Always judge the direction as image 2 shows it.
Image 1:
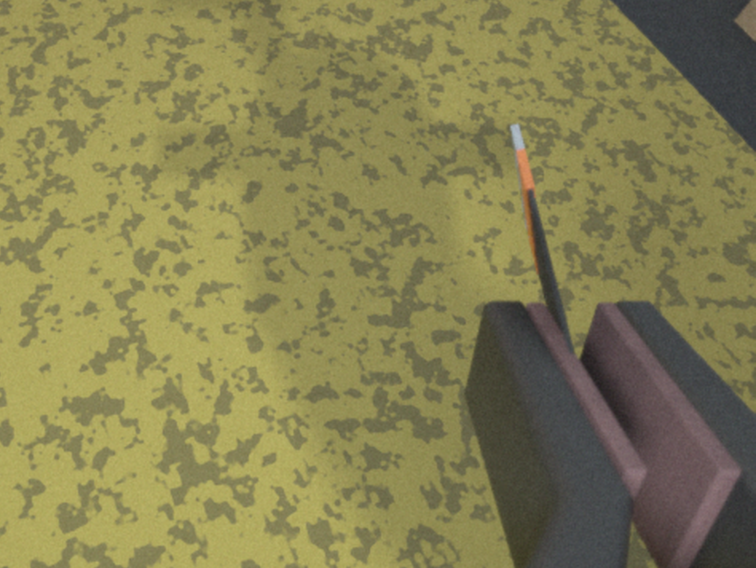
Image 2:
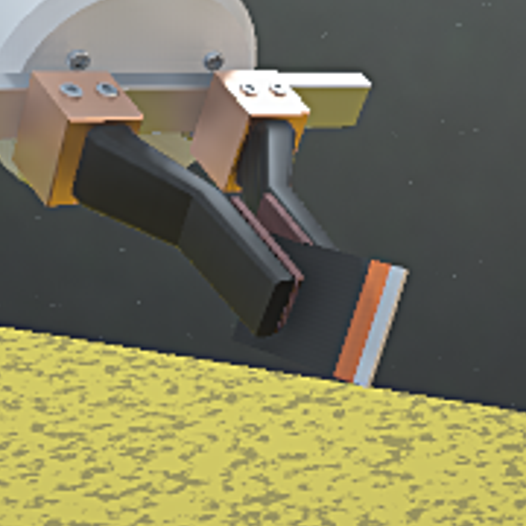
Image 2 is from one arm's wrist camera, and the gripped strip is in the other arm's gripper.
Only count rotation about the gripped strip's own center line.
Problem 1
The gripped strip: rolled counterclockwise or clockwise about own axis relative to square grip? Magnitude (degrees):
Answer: 23° clockwise

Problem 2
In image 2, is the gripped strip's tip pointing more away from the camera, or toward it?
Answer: toward
